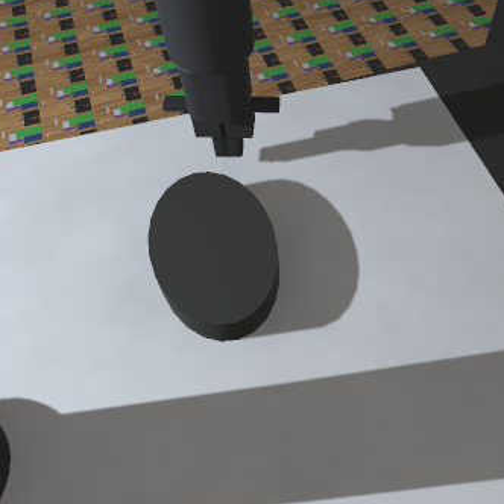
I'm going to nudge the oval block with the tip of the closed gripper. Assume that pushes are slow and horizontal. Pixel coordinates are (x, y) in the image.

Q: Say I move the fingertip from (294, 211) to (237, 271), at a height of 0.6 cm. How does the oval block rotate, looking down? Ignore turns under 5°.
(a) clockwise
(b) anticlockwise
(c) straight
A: a
